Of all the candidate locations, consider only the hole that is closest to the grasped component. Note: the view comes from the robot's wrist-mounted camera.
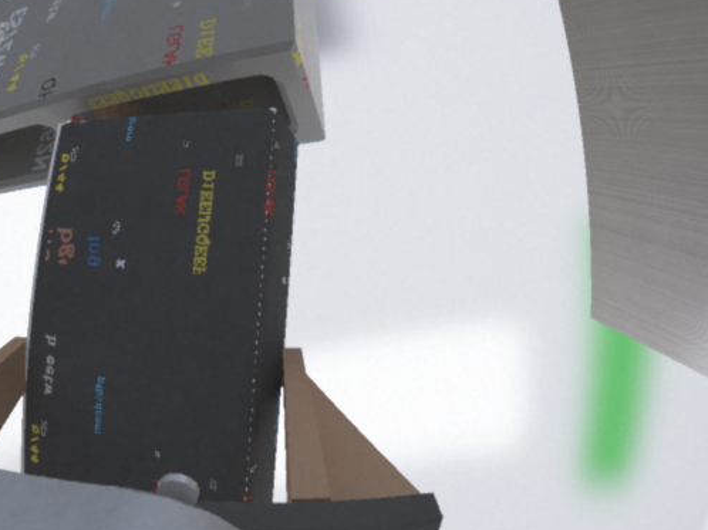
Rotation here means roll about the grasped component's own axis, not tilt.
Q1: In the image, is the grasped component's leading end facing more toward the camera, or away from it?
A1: Away
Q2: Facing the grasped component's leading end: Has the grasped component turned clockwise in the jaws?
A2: Yes
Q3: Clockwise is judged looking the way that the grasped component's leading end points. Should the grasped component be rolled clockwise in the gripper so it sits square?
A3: Yes
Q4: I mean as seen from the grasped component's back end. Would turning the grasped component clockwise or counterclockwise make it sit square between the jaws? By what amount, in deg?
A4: Clockwise, 15.2°
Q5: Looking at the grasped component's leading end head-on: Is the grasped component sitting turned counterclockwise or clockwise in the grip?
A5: Clockwise
